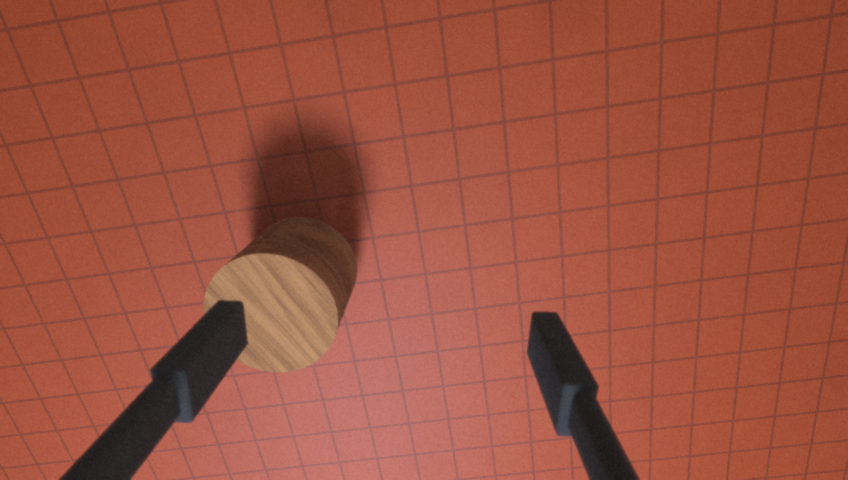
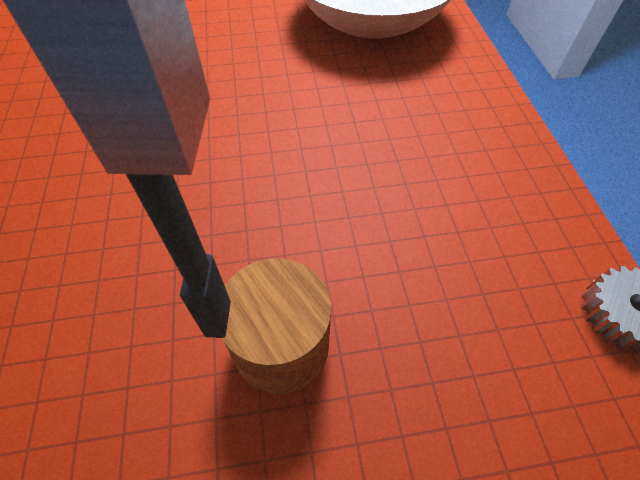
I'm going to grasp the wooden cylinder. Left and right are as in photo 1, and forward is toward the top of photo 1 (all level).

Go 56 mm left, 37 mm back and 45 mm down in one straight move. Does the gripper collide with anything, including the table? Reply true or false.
false
